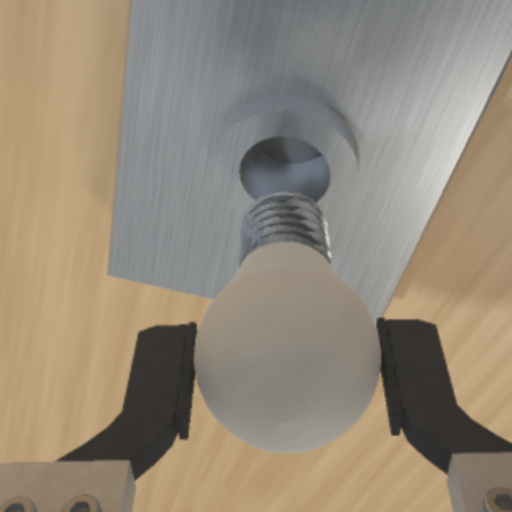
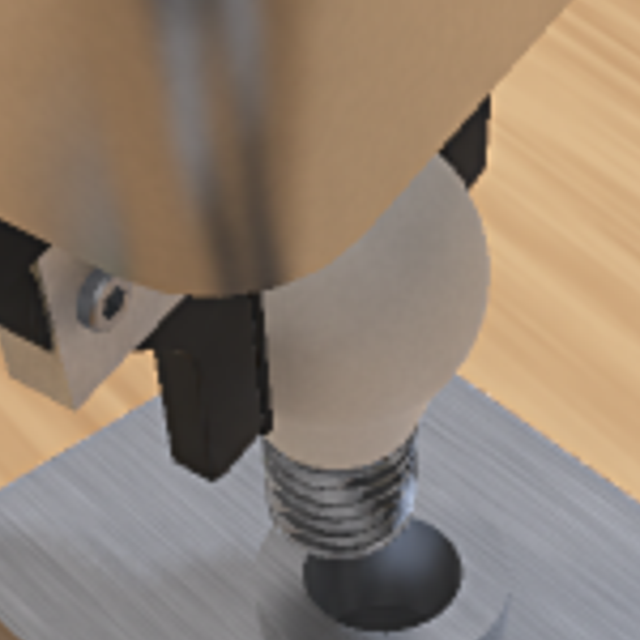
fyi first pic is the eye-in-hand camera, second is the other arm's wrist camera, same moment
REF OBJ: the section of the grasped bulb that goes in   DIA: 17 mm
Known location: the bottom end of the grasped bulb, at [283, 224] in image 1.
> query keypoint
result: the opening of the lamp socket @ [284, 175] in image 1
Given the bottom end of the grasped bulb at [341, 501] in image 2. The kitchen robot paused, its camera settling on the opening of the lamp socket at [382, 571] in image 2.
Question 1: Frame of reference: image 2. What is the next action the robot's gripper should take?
Tilt the grasped bulb's tail end 7.8° away from the camera, pivoting on its leading end. Move the grasped bulb 4.6 mm right and 2.4 mm towards the camera. Then guide it straight in.
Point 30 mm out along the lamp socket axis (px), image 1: [268, 280]
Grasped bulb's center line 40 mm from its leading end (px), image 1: [287, 377]
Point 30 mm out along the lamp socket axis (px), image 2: [380, 373]
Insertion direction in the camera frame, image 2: [0.00, 0.61, 0.79]
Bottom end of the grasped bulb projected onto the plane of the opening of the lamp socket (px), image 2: [343, 556]
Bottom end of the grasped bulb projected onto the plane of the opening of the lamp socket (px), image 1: [288, 195]
